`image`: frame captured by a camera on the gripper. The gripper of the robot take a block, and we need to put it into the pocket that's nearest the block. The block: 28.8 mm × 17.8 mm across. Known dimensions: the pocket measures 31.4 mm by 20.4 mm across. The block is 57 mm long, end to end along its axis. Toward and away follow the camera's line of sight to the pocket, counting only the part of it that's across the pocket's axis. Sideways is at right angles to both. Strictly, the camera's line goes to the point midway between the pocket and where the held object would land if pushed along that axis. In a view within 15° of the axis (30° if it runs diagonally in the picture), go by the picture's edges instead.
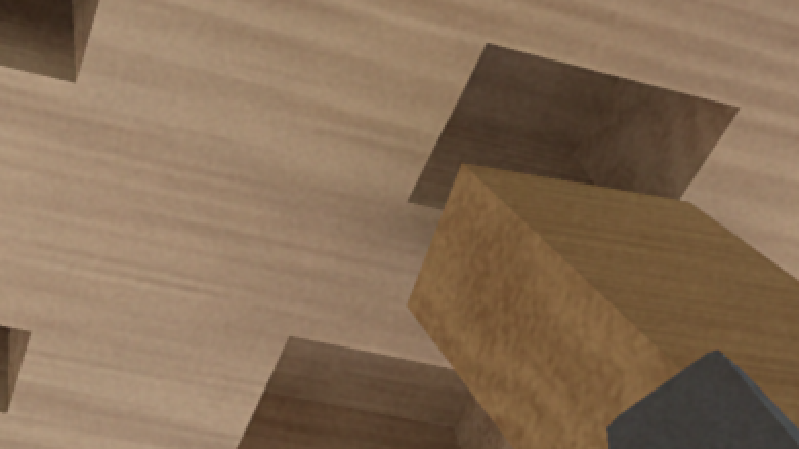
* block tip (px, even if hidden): (544, 252)
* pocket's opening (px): (569, 155)
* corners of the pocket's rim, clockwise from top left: (486, 42), (740, 107), (642, 255), (406, 201)
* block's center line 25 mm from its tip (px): (657, 361)
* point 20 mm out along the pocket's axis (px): (634, 252)
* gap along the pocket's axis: 6.2 mm
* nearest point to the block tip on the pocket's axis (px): (588, 183)
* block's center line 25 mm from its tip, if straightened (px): (623, 391)
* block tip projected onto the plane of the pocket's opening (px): (528, 223)
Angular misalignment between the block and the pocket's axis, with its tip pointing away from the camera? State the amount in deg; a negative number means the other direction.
+2.8
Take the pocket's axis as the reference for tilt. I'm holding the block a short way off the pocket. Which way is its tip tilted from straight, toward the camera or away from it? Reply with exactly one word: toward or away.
away
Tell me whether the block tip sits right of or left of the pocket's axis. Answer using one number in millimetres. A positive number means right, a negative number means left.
-7.7
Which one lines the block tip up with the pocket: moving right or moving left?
right
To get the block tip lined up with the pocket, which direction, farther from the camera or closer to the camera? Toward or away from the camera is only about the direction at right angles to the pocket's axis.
closer
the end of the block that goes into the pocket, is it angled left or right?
left
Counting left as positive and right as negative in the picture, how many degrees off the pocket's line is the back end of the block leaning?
-9.5°
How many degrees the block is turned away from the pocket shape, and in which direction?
2.0° counterclockwise
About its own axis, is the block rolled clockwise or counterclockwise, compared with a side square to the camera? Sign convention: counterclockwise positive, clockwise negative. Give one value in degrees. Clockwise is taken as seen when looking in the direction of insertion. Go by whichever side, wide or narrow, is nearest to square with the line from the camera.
+29.2
